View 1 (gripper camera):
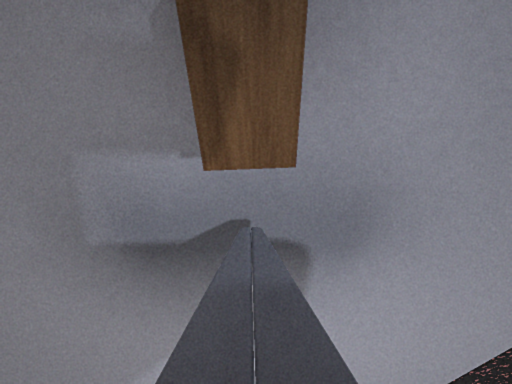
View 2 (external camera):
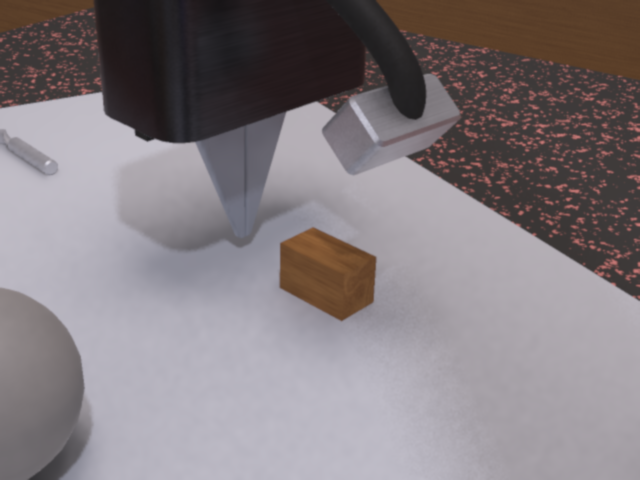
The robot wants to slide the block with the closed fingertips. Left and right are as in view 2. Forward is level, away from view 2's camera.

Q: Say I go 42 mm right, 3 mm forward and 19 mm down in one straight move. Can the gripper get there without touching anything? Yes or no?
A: No
